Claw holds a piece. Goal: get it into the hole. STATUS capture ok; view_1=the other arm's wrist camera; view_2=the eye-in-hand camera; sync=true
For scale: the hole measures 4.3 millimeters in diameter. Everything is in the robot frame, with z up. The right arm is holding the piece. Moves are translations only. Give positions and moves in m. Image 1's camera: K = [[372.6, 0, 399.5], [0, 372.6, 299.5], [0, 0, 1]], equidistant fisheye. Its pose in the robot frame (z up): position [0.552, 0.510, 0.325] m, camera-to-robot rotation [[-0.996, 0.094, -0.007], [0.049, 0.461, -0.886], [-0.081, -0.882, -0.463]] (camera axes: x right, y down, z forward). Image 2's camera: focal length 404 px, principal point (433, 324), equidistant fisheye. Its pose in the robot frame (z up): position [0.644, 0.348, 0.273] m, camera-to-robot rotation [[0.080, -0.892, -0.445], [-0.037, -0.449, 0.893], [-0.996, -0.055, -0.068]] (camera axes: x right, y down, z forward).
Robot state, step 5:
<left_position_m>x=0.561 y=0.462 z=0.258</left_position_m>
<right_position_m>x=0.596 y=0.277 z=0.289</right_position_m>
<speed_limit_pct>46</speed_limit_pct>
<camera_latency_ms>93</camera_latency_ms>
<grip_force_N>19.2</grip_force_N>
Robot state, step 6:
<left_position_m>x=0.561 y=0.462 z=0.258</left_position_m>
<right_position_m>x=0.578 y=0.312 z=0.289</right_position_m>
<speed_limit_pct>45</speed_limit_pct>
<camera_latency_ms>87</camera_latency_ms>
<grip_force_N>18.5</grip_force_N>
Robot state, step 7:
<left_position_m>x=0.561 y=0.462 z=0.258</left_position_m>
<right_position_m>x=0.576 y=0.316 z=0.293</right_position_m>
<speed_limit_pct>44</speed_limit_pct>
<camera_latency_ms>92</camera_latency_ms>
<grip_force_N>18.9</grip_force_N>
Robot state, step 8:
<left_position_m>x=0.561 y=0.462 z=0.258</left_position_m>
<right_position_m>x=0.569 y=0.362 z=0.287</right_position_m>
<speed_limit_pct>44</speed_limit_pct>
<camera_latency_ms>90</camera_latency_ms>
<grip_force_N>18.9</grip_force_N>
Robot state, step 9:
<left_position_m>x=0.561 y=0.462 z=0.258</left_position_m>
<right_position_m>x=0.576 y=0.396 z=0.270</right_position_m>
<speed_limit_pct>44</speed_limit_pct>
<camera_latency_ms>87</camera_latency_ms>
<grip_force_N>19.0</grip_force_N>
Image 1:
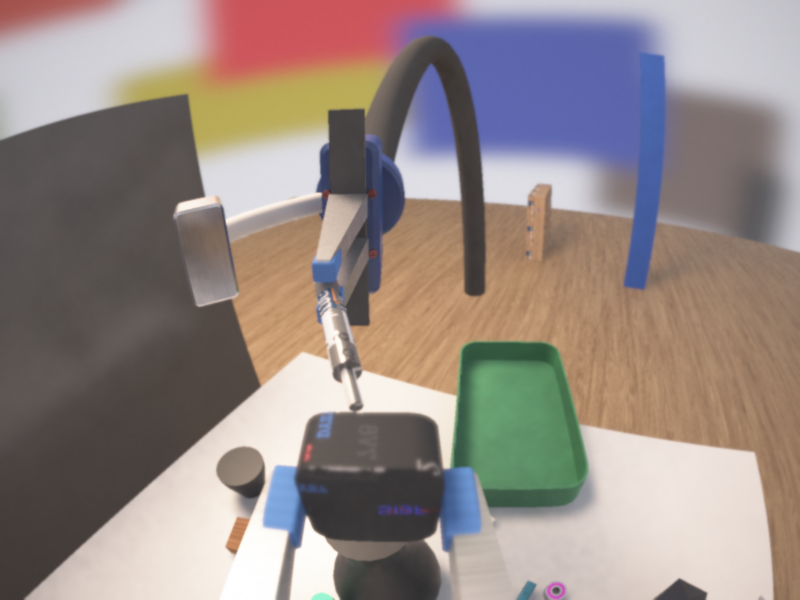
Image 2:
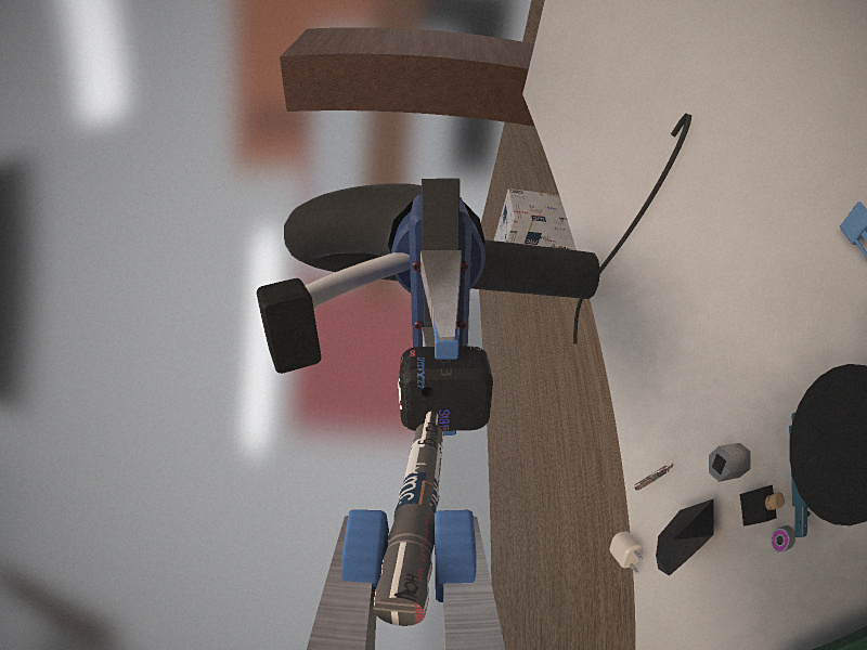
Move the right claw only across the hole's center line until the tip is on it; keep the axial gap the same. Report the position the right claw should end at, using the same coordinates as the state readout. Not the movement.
x=0.578 y=0.396 z=0.271

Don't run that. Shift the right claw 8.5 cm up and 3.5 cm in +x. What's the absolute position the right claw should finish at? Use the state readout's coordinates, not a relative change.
x=0.611 y=0.396 z=0.355

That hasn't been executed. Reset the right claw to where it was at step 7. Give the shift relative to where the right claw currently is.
x=0.000 y=-0.080 z=0.023
